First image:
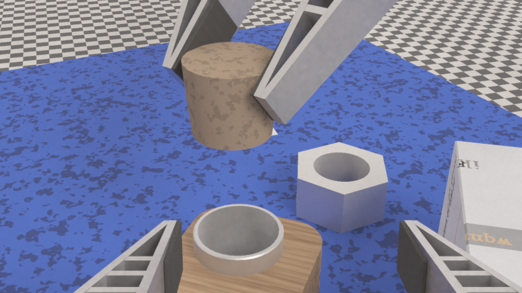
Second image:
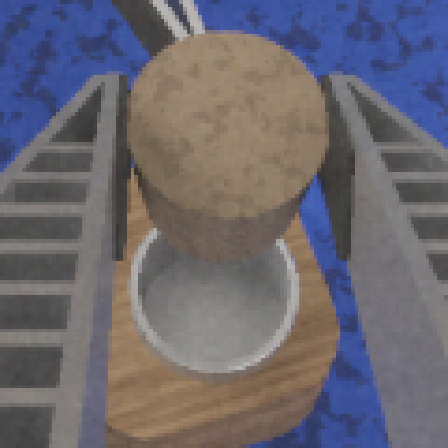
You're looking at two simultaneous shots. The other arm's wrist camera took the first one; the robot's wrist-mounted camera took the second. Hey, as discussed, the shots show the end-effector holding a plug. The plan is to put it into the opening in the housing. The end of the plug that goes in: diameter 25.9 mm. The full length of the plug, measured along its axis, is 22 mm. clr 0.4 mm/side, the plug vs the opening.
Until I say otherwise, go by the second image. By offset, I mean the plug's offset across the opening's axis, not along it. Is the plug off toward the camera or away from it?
away
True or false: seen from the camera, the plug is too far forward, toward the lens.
False
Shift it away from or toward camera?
Toward
